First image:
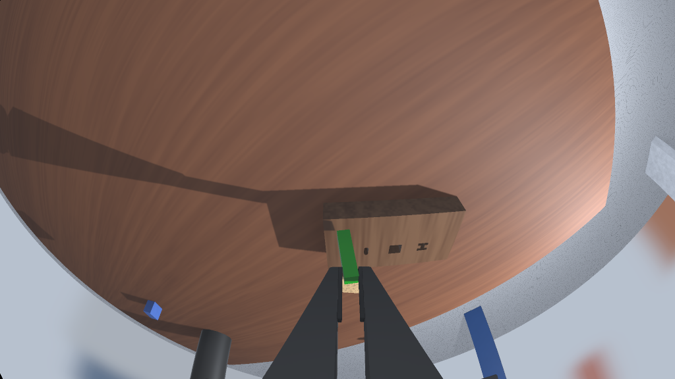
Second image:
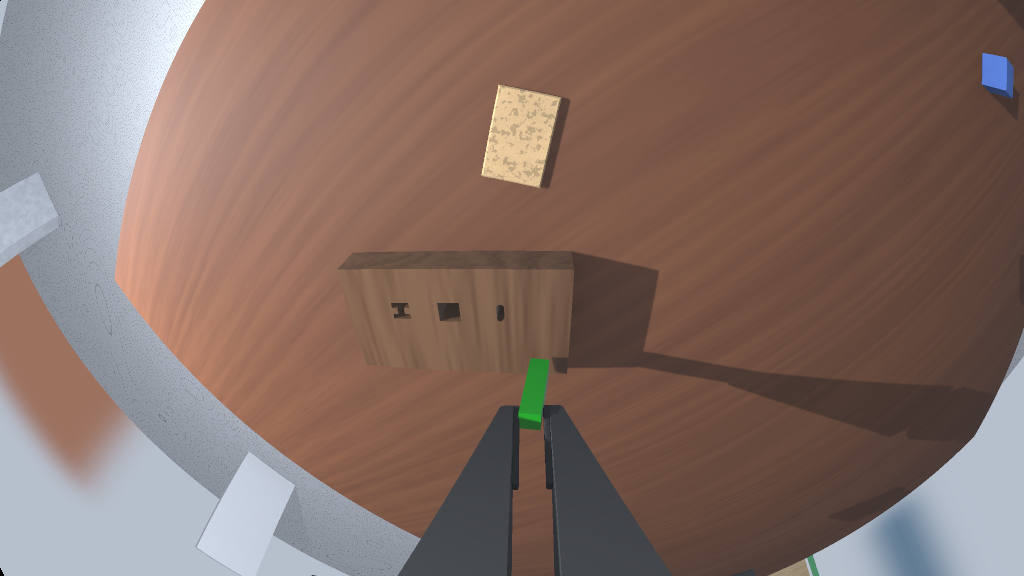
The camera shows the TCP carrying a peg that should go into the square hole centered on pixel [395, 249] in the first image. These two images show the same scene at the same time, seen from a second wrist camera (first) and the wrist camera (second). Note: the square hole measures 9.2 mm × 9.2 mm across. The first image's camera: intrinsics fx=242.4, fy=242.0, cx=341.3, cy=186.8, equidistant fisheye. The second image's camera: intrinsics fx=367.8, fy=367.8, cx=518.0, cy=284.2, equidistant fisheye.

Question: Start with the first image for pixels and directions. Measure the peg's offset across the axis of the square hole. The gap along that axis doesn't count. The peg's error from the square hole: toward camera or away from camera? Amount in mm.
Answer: Toward camera, 30.1 mm.
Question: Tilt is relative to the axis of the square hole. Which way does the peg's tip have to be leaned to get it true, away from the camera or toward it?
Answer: Away
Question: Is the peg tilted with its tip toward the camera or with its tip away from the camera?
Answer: It's tilted 6° with its tip toward the camera.
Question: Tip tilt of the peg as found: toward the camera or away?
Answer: As found, the tip is tilted 6° toward the camera.
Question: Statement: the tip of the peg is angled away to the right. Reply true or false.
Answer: false
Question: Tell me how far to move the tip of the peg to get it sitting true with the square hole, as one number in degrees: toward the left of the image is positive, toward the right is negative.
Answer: -4°
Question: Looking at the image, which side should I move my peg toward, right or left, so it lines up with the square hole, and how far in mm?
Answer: Right, 32.9 mm
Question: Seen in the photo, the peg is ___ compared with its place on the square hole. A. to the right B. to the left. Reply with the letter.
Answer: B
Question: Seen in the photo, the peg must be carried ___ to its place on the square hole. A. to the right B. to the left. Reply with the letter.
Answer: A
